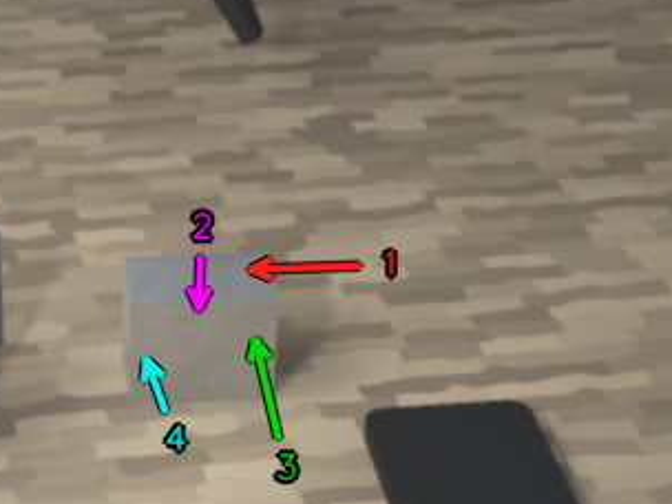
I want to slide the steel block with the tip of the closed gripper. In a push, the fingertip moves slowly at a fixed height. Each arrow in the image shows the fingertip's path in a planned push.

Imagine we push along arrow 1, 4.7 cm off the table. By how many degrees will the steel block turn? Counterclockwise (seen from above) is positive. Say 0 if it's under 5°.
14
